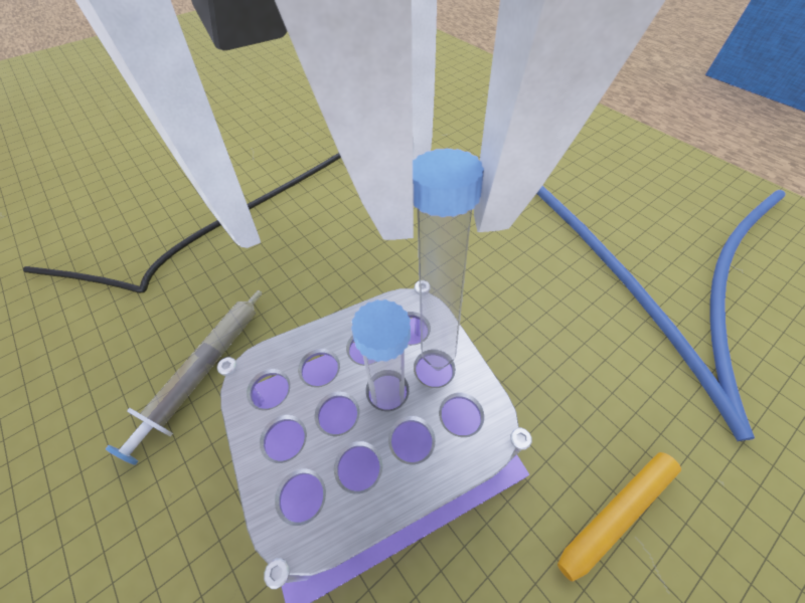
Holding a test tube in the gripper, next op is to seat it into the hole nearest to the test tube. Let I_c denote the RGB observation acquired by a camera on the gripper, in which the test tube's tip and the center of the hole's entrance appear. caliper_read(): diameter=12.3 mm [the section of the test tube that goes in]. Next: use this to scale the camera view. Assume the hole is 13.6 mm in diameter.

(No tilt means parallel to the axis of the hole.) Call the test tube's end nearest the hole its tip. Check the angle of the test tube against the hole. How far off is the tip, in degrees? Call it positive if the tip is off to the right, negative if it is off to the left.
+4°
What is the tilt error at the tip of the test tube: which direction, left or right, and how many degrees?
Right, 4°
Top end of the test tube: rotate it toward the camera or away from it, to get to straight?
Toward
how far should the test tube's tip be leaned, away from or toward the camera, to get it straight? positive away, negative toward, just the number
+4°
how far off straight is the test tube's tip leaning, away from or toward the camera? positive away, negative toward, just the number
-4°
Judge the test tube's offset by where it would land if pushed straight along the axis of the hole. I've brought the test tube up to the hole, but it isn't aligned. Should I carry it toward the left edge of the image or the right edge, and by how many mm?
The left edge, 1 mm
